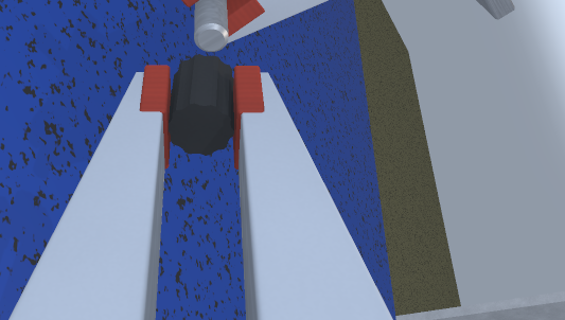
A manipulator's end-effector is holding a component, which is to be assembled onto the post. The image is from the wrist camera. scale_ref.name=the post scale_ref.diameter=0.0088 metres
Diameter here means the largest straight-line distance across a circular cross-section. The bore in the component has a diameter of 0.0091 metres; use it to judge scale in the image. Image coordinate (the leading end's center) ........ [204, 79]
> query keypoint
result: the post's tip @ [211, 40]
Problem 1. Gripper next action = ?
Swing the component's rear end 3° right and 2° away from the camera, pivoting on its leading end. Shift the component 1.8 mm right and 0.9 mm towards the camera. Then slide it straight on.

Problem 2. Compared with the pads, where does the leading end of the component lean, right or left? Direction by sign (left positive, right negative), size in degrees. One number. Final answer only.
-3

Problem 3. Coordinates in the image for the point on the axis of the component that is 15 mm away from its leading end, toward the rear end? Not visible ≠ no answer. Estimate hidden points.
[201, 119]

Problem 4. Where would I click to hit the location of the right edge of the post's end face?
[224, 40]

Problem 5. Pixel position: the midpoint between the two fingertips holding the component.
[201, 94]

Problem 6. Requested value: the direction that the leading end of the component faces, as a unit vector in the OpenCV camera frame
[0.07, -0.56, 0.82]

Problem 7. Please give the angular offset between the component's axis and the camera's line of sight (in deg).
35°

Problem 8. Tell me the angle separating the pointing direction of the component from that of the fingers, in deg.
3°

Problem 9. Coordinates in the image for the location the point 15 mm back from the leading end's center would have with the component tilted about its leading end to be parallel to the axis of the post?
[204, 121]

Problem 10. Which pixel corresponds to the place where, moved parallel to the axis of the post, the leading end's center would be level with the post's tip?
[204, 43]
